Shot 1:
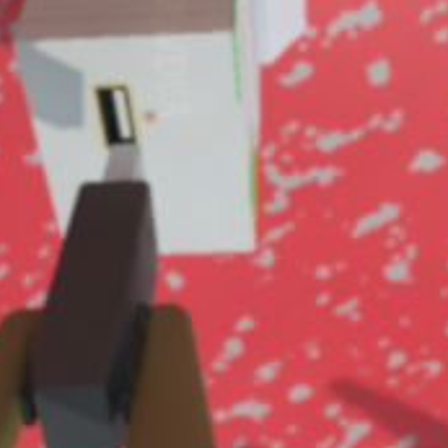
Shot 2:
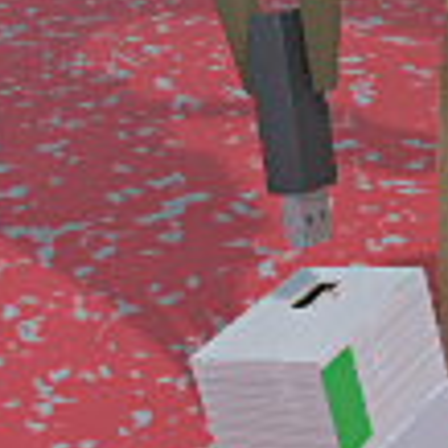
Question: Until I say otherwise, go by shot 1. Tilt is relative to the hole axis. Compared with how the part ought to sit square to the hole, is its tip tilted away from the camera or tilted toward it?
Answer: Away from the camera

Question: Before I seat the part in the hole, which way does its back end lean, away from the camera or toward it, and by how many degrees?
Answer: Toward the camera, by 11 degrees.

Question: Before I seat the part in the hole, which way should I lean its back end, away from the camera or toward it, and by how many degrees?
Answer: Away from the camera, by 11 degrees.

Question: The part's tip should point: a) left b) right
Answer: a

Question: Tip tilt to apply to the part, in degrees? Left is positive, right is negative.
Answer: +3°

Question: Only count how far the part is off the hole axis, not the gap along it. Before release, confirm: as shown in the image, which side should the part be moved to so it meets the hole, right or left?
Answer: Left

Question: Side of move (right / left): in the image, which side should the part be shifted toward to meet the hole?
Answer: Left

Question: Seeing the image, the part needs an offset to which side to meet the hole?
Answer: The left
